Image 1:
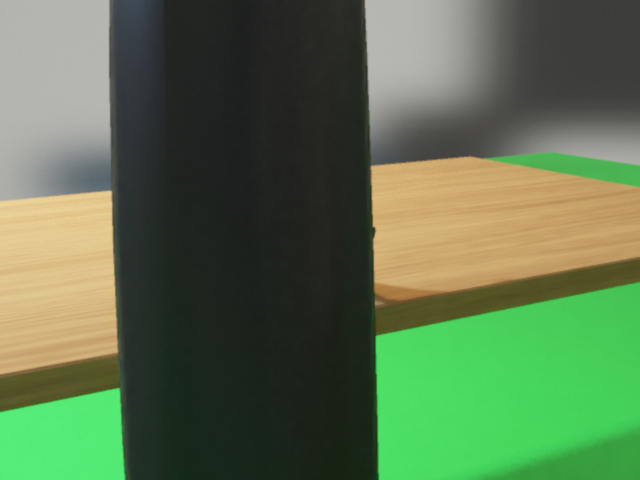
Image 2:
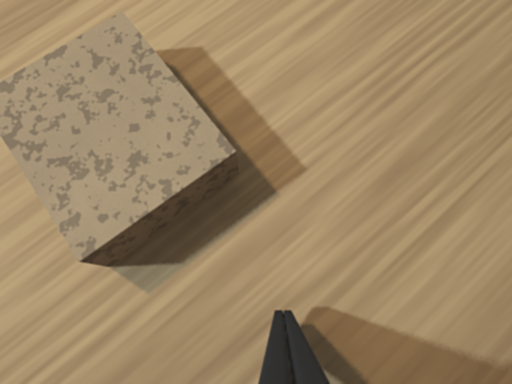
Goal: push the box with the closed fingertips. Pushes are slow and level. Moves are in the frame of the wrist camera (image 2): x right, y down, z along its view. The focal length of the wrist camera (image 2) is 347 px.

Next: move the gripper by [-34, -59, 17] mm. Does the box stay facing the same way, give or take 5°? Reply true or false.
false

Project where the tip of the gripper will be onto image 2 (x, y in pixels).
[194, 165]

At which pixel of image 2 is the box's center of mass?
[115, 137]

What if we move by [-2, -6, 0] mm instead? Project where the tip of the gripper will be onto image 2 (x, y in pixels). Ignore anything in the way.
[276, 311]

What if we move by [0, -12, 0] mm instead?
[282, 293]
